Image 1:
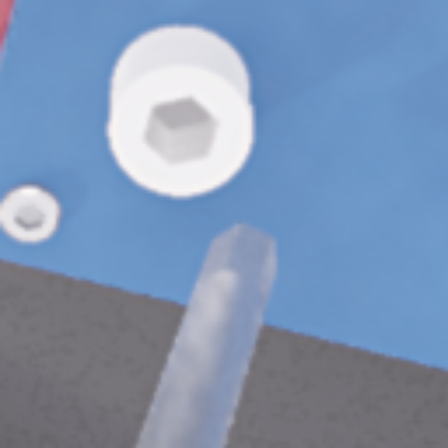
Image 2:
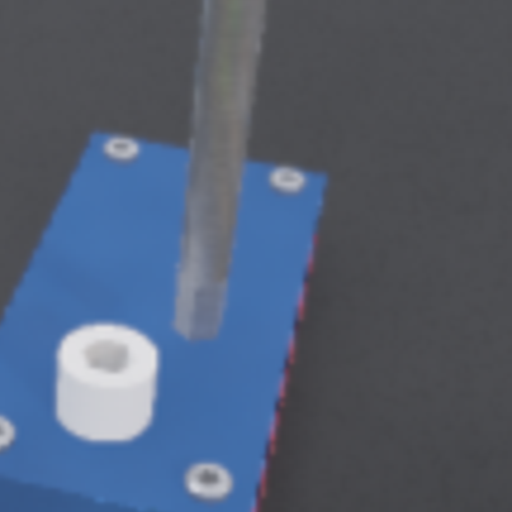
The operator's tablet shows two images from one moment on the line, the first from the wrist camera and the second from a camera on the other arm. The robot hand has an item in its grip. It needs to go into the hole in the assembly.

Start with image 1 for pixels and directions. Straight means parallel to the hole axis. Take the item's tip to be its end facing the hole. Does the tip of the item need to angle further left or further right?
Further left

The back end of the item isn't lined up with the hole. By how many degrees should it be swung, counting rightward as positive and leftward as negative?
+9°

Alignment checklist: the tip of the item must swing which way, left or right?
left

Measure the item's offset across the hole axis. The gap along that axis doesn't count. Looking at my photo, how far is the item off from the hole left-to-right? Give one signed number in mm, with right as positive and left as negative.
+5 mm

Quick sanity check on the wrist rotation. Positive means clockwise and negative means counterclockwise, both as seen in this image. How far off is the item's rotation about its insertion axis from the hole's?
-23°

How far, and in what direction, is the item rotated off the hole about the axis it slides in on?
23 degrees counterclockwise

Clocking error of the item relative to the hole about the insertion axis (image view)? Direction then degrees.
CCW 23 deg

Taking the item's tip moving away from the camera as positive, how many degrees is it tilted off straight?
3°

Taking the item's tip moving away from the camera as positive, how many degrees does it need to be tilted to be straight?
-3°

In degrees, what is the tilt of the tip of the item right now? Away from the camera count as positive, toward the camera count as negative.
+3°

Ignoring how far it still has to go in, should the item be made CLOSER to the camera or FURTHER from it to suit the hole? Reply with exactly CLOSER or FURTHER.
CLOSER

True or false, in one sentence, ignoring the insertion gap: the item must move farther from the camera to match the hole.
False, it must not move farther from the camera.

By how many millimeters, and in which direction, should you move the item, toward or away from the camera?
11 mm toward the camera
